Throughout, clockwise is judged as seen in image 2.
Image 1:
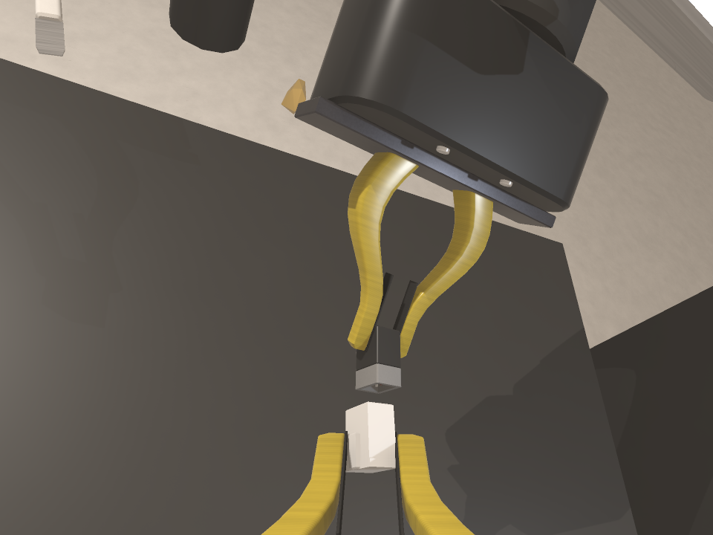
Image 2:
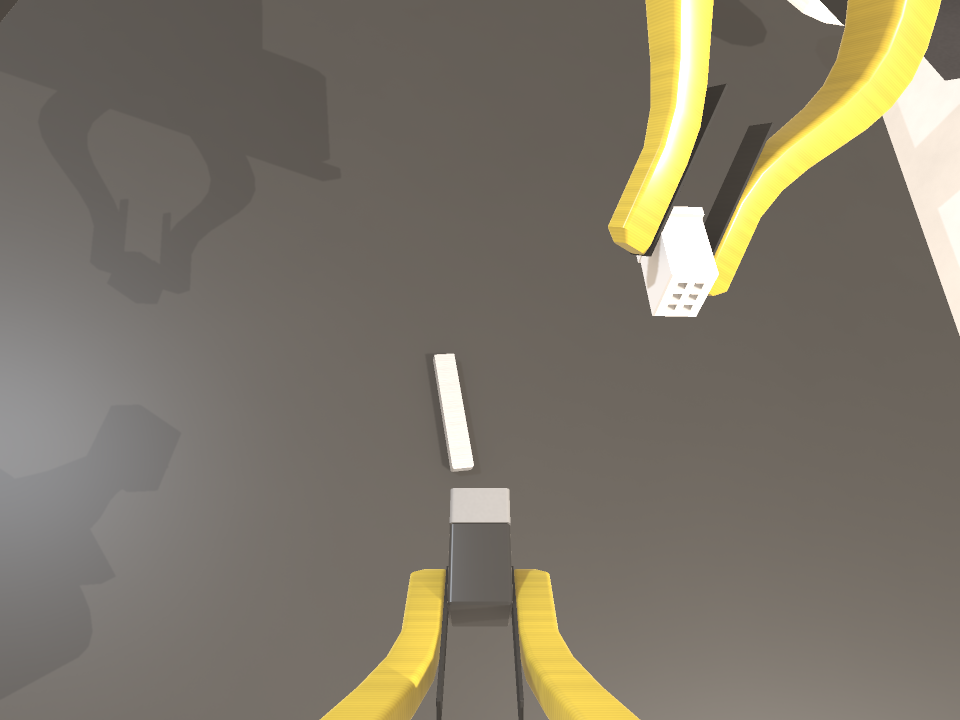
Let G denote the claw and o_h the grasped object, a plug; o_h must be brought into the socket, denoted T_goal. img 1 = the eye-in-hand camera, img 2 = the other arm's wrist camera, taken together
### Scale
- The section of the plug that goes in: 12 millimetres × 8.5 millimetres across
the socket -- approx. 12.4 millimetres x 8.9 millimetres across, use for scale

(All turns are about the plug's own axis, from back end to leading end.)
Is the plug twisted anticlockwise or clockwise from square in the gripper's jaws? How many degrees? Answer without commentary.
32° anticlockwise
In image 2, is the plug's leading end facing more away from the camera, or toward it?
toward
